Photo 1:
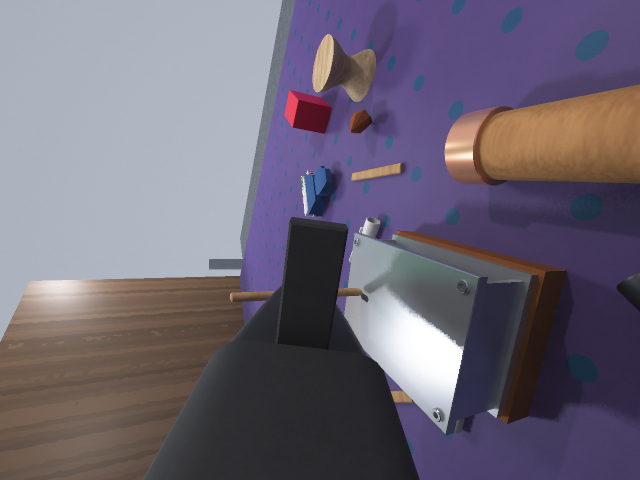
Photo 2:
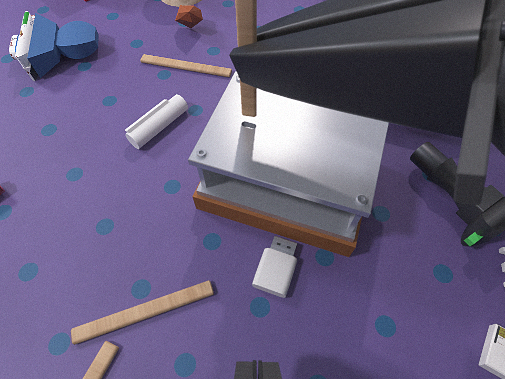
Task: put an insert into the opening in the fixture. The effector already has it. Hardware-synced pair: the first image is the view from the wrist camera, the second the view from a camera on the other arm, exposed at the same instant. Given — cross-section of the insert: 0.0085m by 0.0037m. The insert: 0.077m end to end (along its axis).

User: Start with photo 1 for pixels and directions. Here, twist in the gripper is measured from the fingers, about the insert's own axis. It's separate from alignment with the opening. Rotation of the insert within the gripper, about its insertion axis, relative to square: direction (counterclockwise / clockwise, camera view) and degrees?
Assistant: counterclockwise, 12°

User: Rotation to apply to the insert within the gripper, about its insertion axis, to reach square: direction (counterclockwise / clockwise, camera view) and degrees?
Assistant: clockwise, 12°

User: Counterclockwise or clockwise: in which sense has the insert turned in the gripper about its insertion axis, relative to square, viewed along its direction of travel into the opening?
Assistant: Counterclockwise

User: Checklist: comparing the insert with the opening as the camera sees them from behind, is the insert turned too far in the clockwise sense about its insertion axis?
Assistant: No

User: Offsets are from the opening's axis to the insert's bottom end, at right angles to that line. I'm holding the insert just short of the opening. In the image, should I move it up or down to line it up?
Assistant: down

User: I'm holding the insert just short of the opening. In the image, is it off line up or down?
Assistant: up

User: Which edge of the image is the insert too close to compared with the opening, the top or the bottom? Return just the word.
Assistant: top
